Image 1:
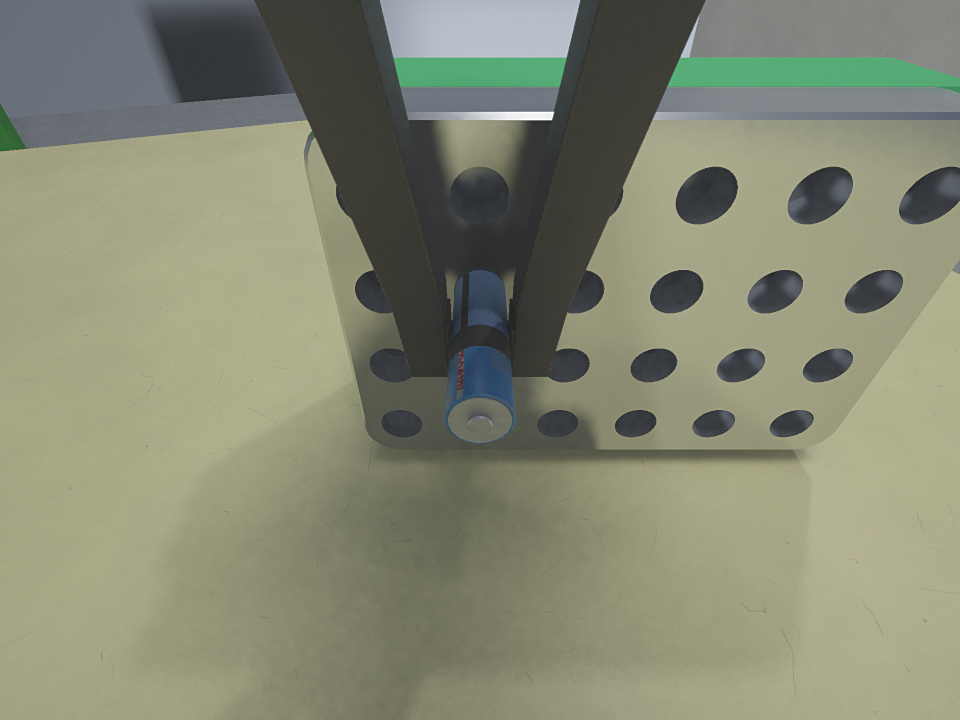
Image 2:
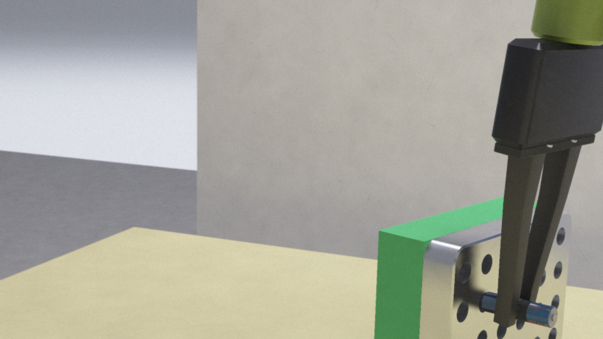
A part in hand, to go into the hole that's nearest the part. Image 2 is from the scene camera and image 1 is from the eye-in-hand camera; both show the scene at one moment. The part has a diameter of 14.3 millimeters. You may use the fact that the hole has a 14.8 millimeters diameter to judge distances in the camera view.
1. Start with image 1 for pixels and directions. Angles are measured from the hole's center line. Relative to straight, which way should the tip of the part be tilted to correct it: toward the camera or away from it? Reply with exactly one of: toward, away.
toward
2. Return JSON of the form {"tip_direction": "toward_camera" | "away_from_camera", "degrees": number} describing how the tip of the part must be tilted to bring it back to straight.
{"tip_direction": "toward_camera", "degrees": 2}
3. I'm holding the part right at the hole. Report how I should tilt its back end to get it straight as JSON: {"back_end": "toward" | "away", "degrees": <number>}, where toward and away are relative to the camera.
{"back_end": "away", "degrees": 2}
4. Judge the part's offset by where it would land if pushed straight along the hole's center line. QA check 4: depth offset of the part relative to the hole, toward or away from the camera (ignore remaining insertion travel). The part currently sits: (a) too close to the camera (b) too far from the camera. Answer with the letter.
a
